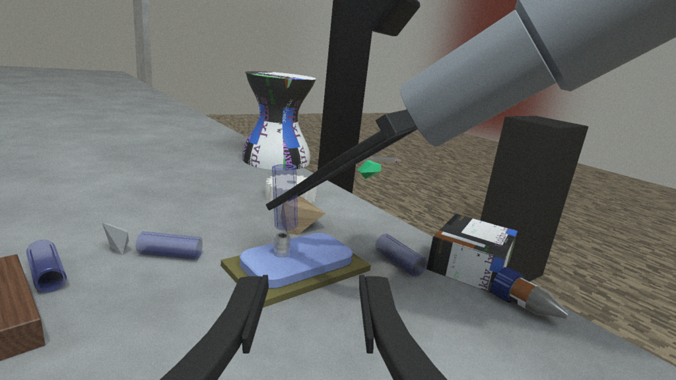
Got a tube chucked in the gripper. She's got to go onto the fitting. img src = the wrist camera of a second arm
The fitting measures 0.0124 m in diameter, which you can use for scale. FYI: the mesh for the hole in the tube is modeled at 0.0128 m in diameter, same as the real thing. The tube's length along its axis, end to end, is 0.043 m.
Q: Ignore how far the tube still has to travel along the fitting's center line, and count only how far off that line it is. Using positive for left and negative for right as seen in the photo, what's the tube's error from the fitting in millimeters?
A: -2.1 mm

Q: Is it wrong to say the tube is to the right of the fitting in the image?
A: No

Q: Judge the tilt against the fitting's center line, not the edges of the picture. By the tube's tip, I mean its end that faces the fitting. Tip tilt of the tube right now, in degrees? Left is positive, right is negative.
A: -6°
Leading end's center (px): (286, 226)
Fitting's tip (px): (282, 235)
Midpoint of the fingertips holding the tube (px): (279, 202)
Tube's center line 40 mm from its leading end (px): (284, 171)
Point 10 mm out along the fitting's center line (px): (283, 222)
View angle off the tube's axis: 69°
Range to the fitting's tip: 29.6 cm
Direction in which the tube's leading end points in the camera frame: [0.00, 0.96, 0.28]
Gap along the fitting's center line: 8.2 mm
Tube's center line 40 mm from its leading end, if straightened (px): (290, 172)
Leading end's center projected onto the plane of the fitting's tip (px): (285, 236)
